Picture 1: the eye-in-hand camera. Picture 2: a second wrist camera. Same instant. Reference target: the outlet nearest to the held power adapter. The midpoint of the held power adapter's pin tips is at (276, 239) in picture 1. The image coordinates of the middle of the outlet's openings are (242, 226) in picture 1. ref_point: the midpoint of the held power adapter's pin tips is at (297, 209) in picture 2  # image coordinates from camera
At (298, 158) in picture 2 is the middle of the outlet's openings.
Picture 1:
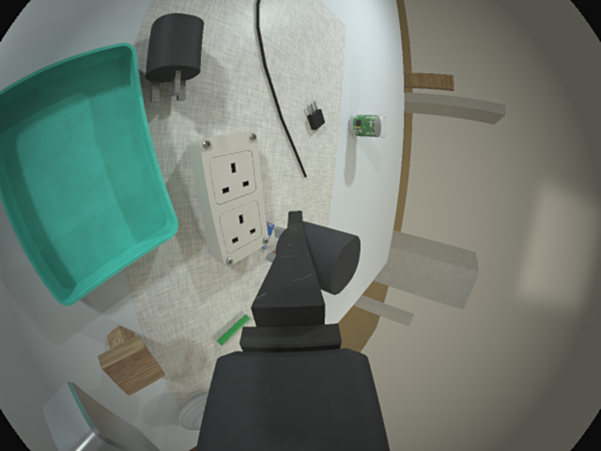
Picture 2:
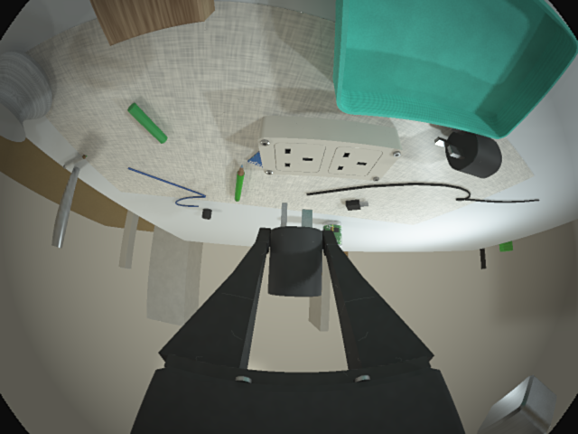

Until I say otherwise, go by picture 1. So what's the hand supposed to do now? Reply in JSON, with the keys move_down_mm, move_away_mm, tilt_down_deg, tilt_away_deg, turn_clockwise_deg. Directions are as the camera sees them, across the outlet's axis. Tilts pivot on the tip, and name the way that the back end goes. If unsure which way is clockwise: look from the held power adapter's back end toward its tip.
{"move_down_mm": -0.3, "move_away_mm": -0.1, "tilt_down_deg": 0, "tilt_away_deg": 0, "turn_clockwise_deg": 0}
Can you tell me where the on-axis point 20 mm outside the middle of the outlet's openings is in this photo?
(256, 231)
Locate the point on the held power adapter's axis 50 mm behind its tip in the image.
(330, 259)
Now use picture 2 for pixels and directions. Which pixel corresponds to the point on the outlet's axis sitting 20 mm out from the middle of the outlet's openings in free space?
(298, 179)
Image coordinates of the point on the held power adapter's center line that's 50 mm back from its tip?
(295, 276)
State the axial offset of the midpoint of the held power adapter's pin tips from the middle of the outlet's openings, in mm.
45.1 mm
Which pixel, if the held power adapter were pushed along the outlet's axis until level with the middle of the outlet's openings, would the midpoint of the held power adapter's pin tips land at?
(298, 158)
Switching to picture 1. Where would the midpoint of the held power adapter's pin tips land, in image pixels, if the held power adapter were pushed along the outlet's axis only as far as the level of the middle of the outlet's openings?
(242, 226)
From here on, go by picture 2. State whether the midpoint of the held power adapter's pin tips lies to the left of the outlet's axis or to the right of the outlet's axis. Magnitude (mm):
Left, 0.3 mm
